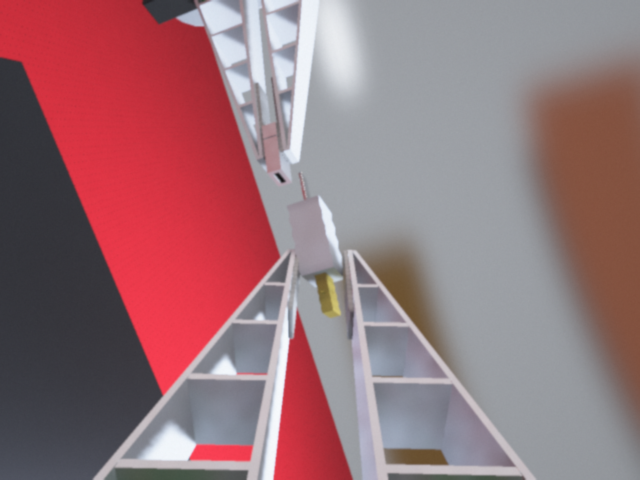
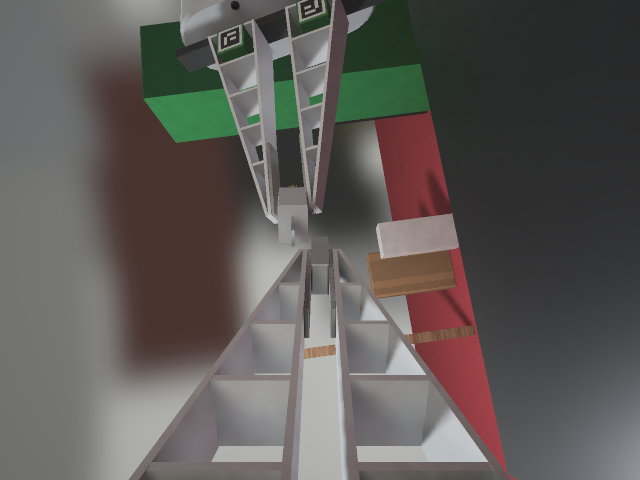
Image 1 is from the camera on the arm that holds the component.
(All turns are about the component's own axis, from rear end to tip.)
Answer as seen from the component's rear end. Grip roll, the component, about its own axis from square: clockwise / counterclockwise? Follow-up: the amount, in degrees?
counterclockwise, 18°
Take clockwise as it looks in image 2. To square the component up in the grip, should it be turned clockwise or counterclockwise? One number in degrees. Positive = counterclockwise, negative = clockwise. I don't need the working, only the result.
+18
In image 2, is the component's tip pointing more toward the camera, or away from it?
toward
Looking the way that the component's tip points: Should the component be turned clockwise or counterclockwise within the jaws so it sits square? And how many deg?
clockwise, 18°
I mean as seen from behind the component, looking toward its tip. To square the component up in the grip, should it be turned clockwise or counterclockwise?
clockwise
